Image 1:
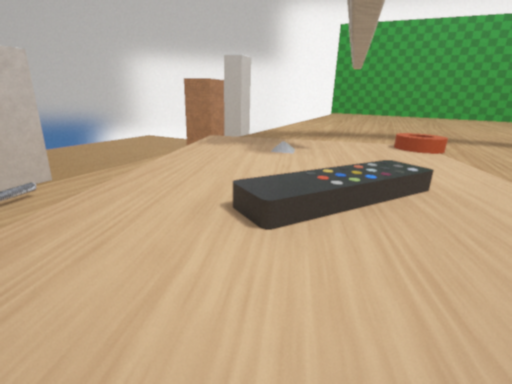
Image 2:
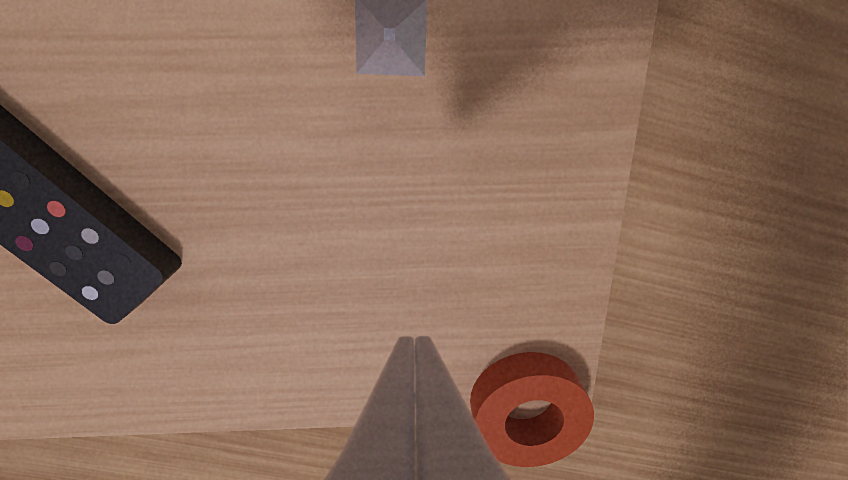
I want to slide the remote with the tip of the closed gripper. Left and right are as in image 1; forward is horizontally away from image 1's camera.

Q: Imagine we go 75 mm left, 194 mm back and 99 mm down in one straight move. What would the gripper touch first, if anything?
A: The remote
